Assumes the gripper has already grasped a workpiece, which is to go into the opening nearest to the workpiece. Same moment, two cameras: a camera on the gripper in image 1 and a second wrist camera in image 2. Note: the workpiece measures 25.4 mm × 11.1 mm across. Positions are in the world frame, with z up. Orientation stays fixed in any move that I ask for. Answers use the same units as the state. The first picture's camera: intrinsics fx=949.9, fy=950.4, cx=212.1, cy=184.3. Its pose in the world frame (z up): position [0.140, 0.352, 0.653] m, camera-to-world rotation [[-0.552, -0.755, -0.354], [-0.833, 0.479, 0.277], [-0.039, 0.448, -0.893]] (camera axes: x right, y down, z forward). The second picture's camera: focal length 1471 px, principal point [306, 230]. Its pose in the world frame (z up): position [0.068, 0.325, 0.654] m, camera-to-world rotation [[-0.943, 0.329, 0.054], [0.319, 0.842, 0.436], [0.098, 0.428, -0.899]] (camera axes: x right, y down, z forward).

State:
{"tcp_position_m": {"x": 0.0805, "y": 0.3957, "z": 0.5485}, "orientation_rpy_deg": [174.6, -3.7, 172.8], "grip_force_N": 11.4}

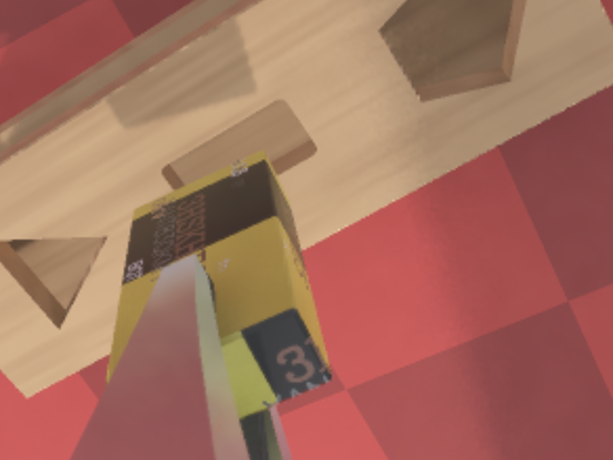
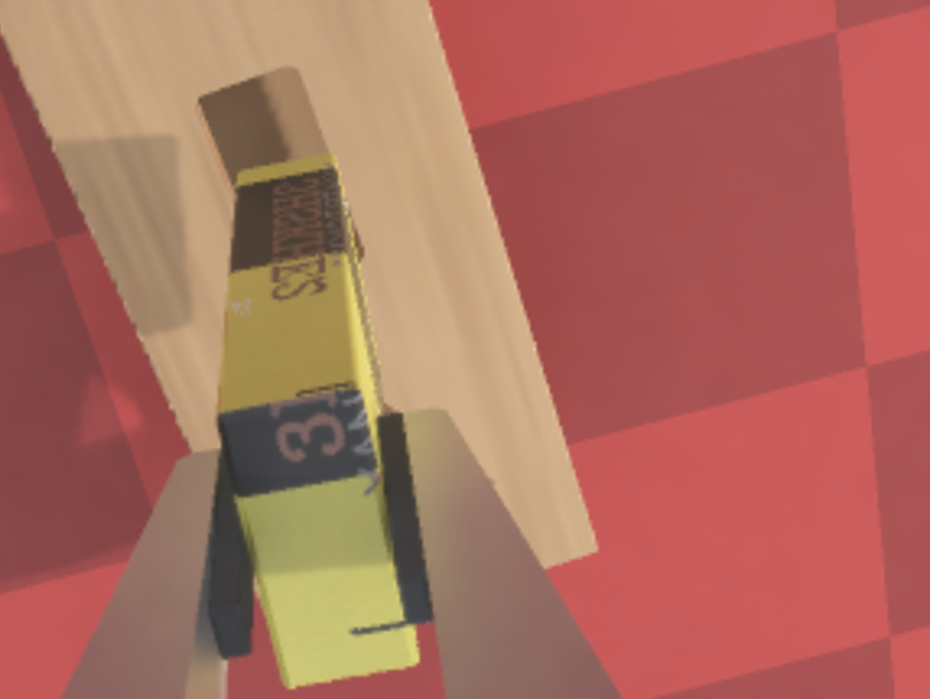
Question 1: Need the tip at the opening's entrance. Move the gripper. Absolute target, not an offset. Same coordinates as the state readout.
{"x": 0.0807, "y": 0.3901, "z": 0.5370}

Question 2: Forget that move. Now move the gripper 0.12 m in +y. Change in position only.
{"x": 0.0000, "y": 0.1200, "z": 0.0000}
